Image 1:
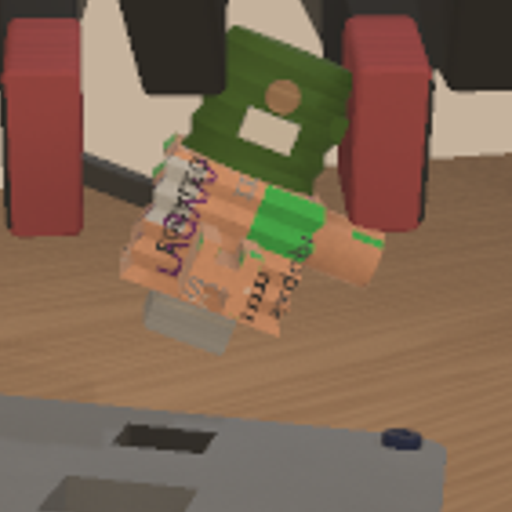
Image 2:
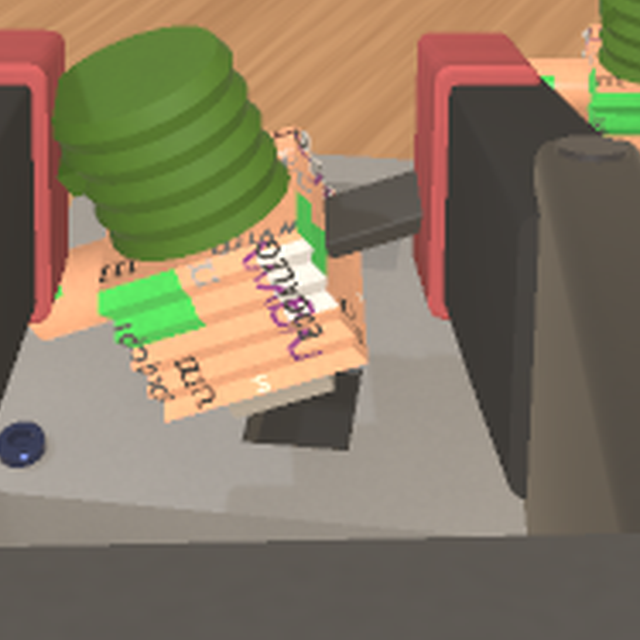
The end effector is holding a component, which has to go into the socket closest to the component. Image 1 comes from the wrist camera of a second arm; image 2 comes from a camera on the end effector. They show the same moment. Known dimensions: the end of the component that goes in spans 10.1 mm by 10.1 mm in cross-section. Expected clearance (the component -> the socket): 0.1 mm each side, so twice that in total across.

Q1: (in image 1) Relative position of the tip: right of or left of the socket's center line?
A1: right
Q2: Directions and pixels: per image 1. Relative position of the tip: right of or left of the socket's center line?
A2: right
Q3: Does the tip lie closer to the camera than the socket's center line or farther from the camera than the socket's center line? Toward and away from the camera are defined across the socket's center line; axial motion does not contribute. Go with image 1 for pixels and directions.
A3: farther
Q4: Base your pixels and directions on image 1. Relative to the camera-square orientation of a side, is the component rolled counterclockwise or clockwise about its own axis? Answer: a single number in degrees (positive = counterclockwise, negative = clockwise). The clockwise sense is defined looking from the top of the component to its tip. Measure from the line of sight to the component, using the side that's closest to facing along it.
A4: +6
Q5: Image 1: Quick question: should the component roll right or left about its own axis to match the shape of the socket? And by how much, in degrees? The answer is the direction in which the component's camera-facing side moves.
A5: left, 11°
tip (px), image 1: [181, 332]
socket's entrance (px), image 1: [164, 438]
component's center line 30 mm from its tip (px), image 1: [274, 102]
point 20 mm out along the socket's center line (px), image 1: [176, 271]
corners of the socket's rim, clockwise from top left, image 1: [130, 424], [213, 433], [201, 453], [113, 444]
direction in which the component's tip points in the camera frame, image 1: [-0.37, 0.92, 0.11]
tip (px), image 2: [285, 367]
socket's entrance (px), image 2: [303, 404]
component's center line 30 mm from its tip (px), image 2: [161, 134]
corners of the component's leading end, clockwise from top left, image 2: [239, 346], [329, 319], [333, 390], [238, 417]
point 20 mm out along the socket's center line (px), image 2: [292, 264]
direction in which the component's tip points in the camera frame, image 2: [0.33, 0.78, 0.54]
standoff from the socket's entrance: 12 mm
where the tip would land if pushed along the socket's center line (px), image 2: [292, 447]
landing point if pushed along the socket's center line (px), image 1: [174, 428]
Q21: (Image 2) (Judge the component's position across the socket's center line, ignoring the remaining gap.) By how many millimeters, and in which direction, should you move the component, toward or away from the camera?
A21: 5 mm away from the camera
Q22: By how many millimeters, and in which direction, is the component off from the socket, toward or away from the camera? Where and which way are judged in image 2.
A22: 5 mm toward the camera
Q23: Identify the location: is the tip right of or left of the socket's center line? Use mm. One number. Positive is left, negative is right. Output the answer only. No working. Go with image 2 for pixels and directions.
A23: +2
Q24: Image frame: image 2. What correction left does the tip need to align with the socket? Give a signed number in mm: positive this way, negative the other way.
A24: -2
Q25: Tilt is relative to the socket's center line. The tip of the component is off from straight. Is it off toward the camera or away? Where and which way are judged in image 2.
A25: toward
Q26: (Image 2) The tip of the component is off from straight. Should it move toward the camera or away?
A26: away
